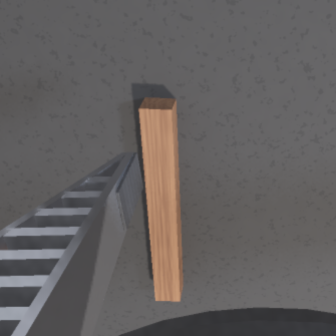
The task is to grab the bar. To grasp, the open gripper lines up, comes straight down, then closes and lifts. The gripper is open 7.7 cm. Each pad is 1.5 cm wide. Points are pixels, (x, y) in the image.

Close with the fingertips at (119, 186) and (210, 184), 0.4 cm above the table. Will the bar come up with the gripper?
Yes.
